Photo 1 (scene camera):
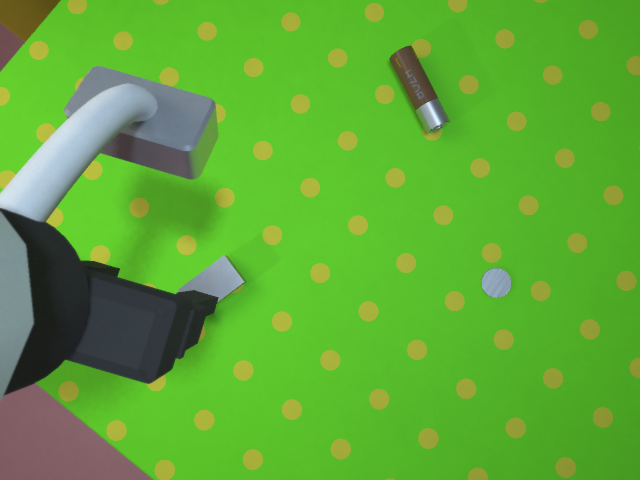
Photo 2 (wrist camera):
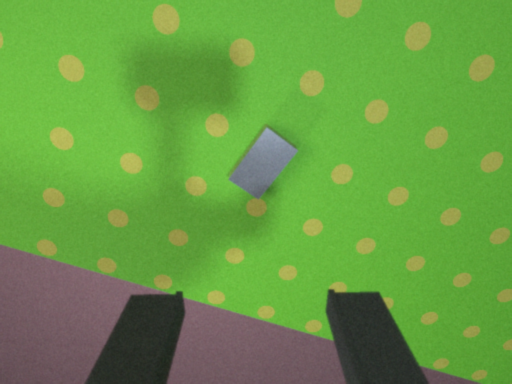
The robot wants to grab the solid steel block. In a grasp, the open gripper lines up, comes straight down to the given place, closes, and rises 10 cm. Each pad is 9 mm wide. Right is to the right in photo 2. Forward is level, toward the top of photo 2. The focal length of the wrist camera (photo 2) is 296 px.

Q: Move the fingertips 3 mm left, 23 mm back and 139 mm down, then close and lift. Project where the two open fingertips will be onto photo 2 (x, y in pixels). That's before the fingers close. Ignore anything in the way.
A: (222, 189) and (278, 189)

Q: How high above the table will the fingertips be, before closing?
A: 5 mm

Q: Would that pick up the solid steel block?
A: No

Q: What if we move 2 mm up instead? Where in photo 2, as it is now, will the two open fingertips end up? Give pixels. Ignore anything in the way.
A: (182, 307) and (328, 305)

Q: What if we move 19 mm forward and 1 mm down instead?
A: (178, 245) and (331, 244)

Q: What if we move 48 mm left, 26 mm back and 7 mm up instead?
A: (35, 383) and (172, 382)

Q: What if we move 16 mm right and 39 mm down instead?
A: (242, 233) and (344, 232)

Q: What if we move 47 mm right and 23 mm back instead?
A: (332, 351) and (460, 350)

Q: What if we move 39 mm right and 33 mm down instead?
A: (297, 240) and (402, 238)

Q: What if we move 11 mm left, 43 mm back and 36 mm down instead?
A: (187, 314) and (277, 313)
